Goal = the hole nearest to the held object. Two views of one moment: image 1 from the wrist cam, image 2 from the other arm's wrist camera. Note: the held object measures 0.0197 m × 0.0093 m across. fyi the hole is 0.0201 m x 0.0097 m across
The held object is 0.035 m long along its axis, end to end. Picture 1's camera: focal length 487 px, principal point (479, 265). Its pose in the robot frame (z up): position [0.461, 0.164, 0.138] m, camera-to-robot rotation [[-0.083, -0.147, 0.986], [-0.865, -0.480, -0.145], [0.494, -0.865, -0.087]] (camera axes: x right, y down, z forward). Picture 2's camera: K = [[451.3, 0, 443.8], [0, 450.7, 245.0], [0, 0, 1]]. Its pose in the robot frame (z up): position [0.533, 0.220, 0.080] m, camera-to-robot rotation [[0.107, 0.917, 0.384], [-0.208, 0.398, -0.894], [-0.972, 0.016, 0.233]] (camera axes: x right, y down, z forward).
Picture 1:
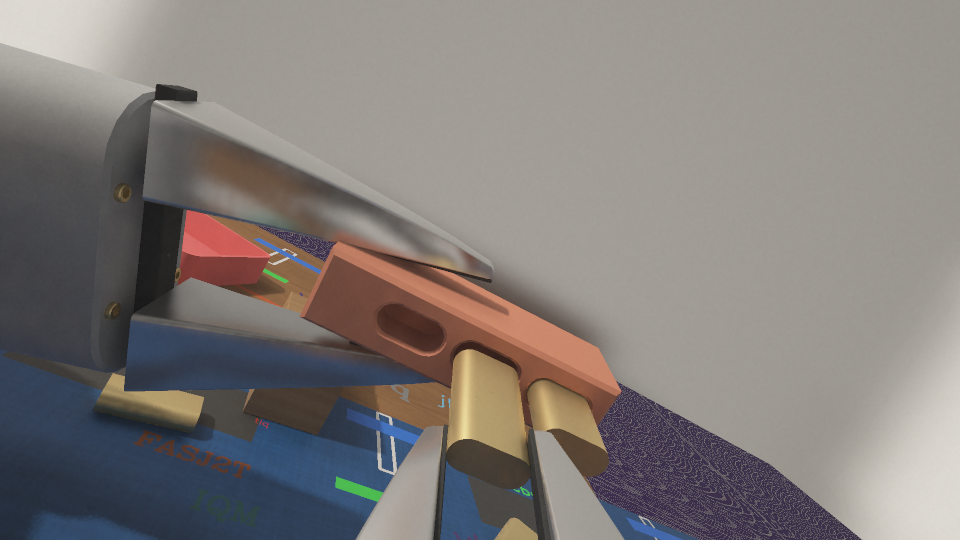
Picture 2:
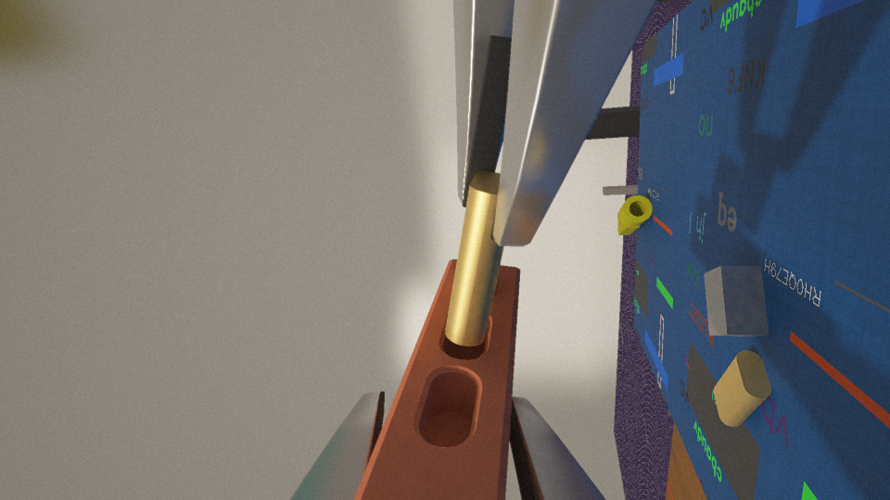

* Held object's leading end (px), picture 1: (485, 371)
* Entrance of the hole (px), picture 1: (486, 366)
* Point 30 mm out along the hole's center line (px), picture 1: (488, 430)
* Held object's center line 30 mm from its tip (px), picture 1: (488, 447)
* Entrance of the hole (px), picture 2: (466, 331)
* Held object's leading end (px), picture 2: (467, 322)
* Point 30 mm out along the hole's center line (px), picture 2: (476, 216)
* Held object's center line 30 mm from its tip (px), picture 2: (490, 205)
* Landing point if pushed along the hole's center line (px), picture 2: (467, 331)
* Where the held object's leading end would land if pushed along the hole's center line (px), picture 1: (485, 366)
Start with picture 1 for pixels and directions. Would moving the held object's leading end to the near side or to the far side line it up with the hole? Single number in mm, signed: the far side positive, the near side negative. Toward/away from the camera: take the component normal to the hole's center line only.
0
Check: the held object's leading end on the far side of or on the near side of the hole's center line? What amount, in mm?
0 mm
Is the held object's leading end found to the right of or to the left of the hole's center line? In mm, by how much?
0 mm
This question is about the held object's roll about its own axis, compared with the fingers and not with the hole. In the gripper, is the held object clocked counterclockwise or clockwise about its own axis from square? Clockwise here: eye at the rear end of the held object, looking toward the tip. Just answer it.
Clockwise
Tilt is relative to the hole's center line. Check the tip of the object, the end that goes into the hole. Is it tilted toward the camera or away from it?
Toward the camera
